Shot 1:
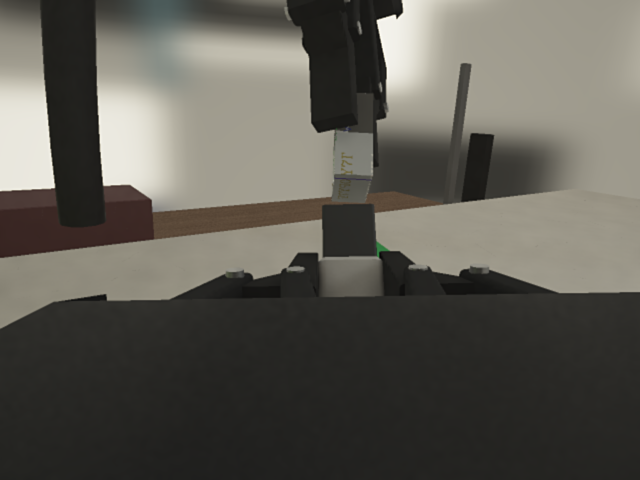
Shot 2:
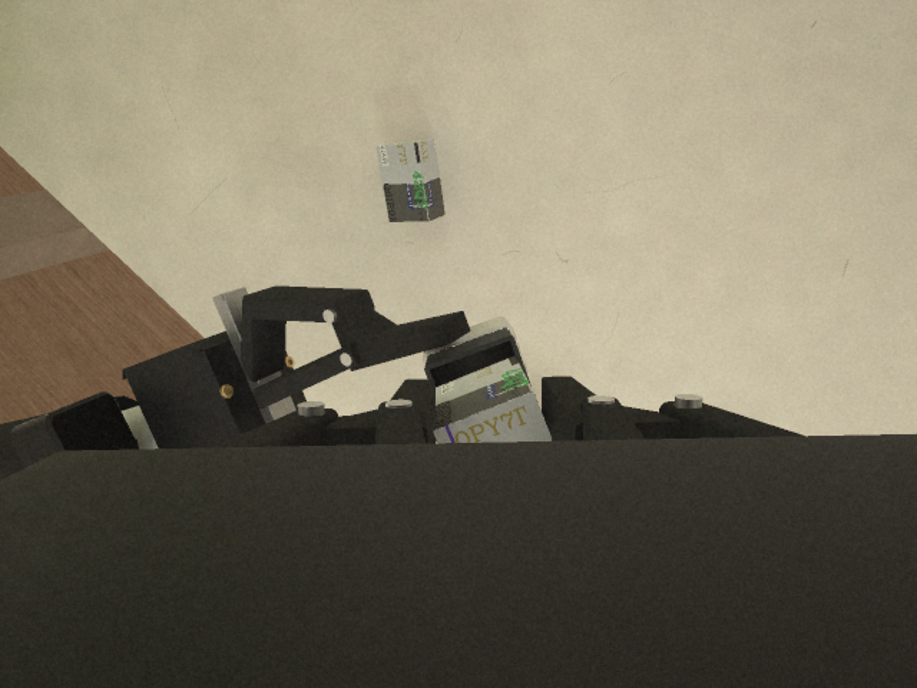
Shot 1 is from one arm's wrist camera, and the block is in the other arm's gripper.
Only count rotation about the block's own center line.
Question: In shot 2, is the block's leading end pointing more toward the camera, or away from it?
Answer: away
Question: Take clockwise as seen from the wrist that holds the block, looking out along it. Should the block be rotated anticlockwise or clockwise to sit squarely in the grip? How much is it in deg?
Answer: clockwise, 21 degrees
